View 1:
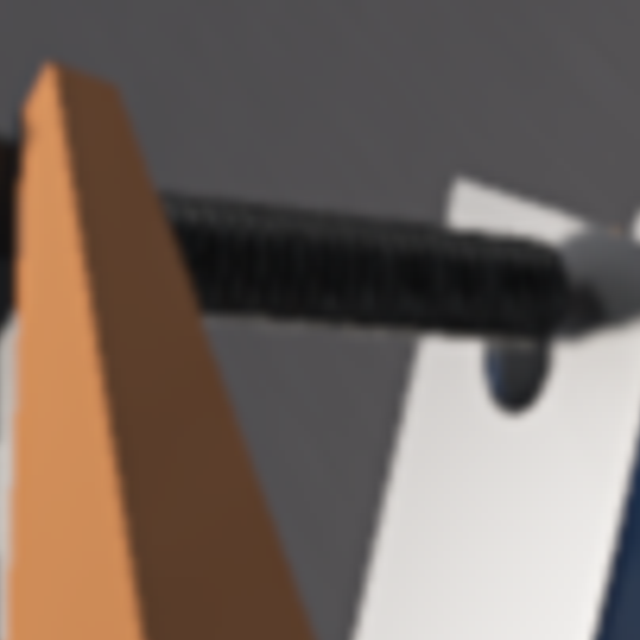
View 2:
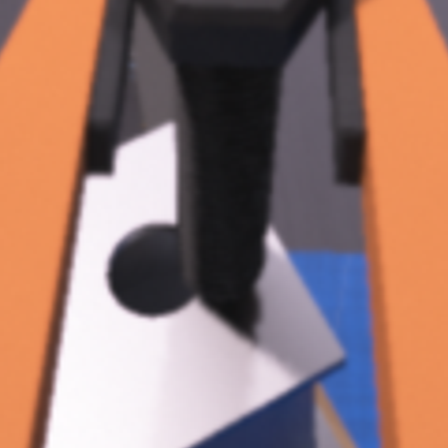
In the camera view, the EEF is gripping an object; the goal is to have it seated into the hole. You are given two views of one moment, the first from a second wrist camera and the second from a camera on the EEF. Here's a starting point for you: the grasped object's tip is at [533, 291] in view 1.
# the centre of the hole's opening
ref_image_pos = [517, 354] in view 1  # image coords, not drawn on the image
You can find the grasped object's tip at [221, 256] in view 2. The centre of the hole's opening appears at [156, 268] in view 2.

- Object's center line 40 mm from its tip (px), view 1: [228, 260]
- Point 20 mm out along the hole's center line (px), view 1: [357, 331]
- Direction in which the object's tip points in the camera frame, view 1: [0.86, 0.13, 0.50]
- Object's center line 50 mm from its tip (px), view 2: [228, 65]
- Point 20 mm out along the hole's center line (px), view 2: [143, 178]
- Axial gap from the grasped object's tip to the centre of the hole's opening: 2.8 mm
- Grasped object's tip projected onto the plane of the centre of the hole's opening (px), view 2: [222, 268]
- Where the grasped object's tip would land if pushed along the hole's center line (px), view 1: [555, 295]

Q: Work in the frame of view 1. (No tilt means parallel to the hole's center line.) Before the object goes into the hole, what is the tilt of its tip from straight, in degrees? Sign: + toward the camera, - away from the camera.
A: -10°

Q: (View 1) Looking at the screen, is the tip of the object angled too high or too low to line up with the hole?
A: Too high

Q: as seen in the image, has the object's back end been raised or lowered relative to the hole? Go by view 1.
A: it's been lowered.

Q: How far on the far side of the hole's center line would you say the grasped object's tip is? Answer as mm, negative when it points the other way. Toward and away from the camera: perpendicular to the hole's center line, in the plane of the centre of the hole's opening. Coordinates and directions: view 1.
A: -5.4

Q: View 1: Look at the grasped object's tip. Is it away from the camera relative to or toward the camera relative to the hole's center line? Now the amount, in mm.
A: Toward, 5.4 mm

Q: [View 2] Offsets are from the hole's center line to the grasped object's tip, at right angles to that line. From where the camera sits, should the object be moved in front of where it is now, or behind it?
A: behind

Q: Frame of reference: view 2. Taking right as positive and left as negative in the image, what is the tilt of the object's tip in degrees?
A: -3°

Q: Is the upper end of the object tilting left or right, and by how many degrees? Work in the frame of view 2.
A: Right, 3 degrees
